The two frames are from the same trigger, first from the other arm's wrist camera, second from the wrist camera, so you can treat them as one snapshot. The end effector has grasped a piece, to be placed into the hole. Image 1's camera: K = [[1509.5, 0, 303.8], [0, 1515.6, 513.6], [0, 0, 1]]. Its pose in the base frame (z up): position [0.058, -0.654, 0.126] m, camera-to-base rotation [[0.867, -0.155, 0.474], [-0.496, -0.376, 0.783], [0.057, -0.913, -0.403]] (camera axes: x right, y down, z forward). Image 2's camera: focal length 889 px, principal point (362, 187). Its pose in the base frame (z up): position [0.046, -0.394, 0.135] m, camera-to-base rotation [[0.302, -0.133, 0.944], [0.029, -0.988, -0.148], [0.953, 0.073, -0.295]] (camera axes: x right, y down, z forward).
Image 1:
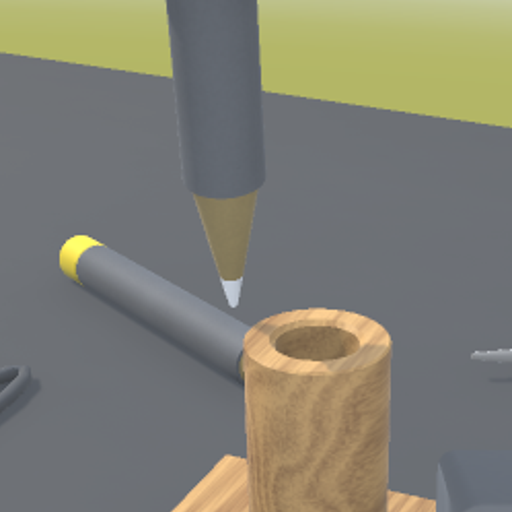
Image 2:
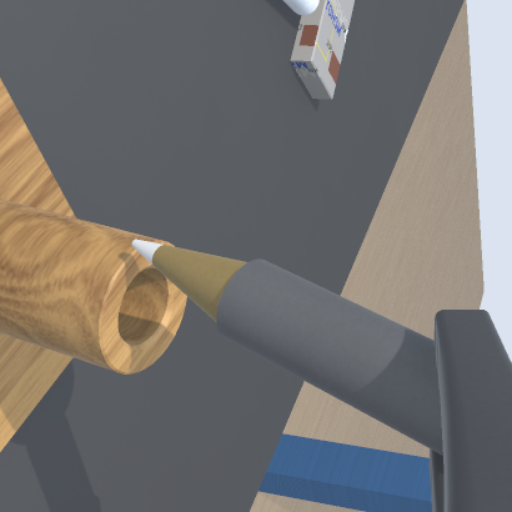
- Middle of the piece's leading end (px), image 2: (134, 242)
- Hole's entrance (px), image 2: (147, 307)
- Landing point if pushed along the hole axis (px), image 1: (234, 318)
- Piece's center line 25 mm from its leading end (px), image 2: (245, 298)

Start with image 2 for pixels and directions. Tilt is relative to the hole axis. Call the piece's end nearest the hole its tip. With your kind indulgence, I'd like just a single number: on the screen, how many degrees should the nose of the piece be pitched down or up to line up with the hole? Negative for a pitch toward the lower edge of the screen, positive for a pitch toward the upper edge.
-9.6°

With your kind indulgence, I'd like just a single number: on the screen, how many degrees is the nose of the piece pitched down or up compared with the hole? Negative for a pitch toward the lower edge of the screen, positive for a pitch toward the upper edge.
+9.6°
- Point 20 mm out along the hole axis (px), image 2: (238, 334)
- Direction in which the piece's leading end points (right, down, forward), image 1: [0.03, 0.74, 0.67]

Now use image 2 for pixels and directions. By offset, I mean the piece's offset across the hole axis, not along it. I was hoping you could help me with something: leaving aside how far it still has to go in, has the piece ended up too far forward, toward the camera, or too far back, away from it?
forward

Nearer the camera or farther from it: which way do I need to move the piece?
Farther from it.
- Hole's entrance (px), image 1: (317, 339)
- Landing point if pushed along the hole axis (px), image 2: (122, 239)
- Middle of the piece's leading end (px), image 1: (233, 304)
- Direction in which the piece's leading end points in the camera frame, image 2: [-0.82, -0.33, 0.46]
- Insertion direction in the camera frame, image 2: [-0.90, -0.18, 0.40]
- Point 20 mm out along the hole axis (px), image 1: (316, 228)

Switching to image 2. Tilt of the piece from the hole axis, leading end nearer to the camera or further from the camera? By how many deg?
2.6 deg further

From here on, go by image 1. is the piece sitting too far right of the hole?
no

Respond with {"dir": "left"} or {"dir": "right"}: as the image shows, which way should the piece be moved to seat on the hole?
{"dir": "right"}
